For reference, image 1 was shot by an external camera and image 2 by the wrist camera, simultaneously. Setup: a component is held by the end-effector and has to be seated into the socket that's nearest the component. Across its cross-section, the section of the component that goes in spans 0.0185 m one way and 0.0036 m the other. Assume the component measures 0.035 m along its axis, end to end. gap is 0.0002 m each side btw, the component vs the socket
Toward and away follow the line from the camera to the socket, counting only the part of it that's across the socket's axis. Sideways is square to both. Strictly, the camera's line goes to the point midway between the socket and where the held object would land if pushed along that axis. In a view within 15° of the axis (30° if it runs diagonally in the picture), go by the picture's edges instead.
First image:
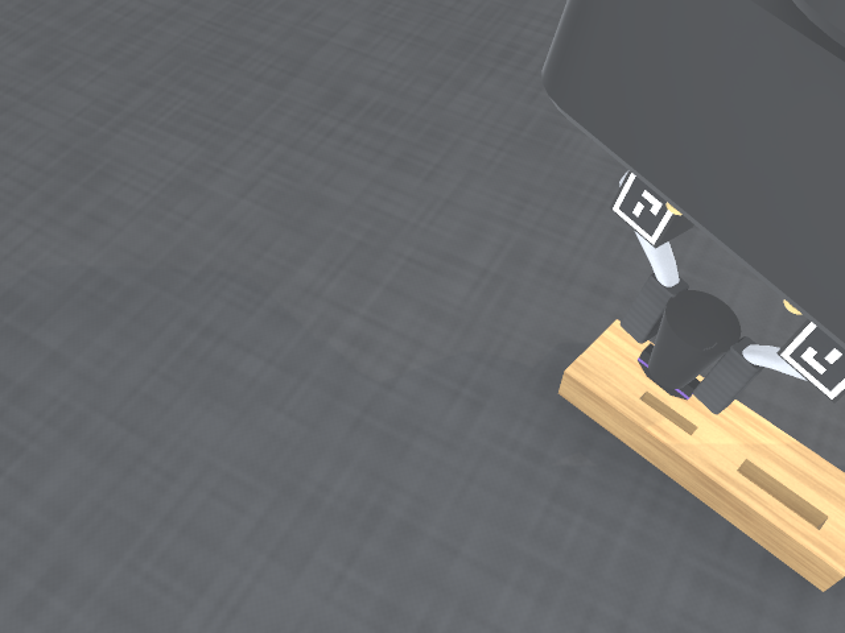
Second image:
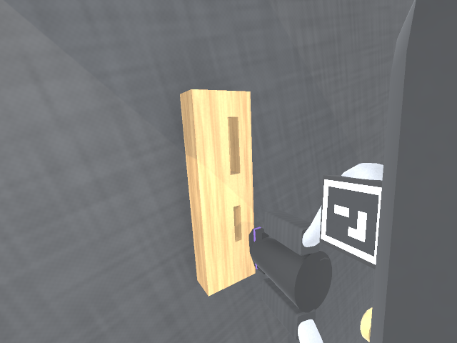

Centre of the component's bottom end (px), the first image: (660, 384)
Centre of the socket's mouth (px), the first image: (668, 412)
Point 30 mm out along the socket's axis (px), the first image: (696, 359)
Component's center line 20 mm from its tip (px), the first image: (683, 350)
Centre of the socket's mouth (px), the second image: (237, 223)
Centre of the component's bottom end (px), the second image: (250, 243)
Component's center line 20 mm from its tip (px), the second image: (281, 261)
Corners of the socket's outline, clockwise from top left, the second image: (233, 206), (240, 204), (241, 239), (235, 242)
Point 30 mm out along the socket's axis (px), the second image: (280, 251)
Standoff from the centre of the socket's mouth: 10.3 mm
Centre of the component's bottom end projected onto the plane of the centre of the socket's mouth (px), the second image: (238, 234)
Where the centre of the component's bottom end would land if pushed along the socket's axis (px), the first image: (651, 401)
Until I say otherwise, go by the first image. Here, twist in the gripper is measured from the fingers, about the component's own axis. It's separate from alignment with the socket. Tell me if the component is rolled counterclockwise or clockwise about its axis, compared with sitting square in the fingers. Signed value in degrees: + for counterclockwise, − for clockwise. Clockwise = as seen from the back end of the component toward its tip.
6
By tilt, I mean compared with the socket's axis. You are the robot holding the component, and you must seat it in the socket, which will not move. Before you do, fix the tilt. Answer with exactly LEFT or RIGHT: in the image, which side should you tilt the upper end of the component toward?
LEFT
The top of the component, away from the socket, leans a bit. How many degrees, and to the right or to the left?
5° to the right
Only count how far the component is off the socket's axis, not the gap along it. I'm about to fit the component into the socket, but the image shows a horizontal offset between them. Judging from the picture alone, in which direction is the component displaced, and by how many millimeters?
Left, 6.0 mm.
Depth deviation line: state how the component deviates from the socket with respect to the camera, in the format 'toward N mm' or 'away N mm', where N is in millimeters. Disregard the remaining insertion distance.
away 1.1 mm
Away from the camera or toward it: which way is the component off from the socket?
away
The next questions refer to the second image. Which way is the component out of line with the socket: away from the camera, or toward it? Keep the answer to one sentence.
It is out of line away from the camera.
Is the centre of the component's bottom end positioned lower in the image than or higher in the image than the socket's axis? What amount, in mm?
4.3 mm lower
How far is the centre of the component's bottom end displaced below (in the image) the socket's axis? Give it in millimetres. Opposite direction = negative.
4.3
